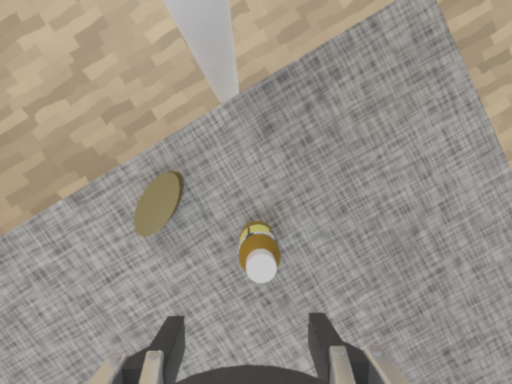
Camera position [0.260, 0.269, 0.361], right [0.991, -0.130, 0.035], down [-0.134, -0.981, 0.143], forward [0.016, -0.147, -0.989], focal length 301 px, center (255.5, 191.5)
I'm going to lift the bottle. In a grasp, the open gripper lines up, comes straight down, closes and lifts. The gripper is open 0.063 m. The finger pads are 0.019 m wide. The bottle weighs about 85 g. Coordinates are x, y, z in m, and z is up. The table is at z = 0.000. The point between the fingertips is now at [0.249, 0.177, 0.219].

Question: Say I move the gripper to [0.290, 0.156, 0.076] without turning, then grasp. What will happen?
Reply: A finger hits the bottle on the way in.
